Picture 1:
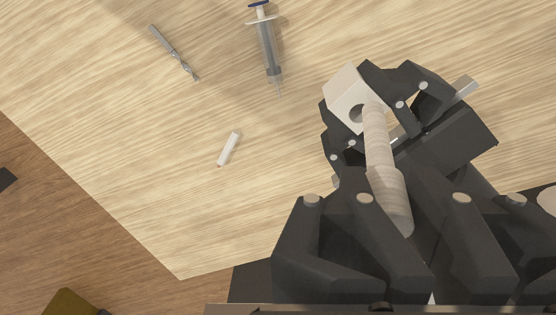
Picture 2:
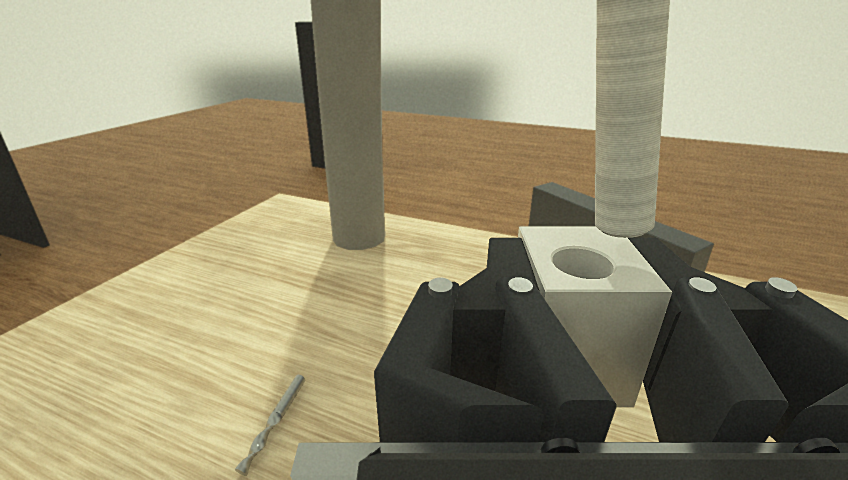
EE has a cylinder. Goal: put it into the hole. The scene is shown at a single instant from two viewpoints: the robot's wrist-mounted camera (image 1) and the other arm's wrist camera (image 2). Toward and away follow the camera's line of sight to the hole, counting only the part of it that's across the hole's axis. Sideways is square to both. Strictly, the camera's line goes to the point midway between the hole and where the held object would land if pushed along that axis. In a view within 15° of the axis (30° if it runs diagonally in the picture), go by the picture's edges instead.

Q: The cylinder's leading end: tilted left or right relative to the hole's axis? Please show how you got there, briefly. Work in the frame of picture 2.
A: Leading end at (623, 227)
30 mm back along its center line: (629, 74)
If it were straight, that would be at (661, 73)
The difference has a component of 31.8 px left
At about 6.25 px/mm, that's 31.8 / 6.25 = 5.1 mm
Its rear end leans asin(5.1 / 30) = 10° that way, so its leading end points right
So: right
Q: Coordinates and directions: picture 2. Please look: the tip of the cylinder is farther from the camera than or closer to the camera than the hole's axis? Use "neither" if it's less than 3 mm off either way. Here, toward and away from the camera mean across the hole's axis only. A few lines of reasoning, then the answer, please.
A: Picture 2: leading end at (623, 227), hole at (582, 261)
Picture 1: leading end at (372, 109), hole at (360, 114)
Let g be the gap along the axis, d the offset away from picture 2's camera, and s the offset to the right in picture 2
s ≈ 6.3 mm
In picture 2 it looks 8.3 mm out along the axis: 0.87 g + 0.5 d - 0.02 s = 8.3
In picture 1 it looks 0.5 mm out along the axis: 0.5 g - 0.86 d + 0.1 s = 0.5
Solving: g = 7.2 mm, d = 4.3 mm
So: farther
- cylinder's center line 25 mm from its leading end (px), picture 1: (375, 135)
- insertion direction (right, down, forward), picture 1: [0.02, -0.58, 0.82]
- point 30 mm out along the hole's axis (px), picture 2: (612, 117)
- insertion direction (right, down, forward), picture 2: [0.00, 0.87, 0.49]
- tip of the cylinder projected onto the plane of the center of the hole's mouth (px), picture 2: (616, 258)
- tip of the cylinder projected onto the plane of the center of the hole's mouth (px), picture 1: (369, 103)
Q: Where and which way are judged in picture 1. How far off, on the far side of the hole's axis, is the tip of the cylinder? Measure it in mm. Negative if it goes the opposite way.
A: -3.4
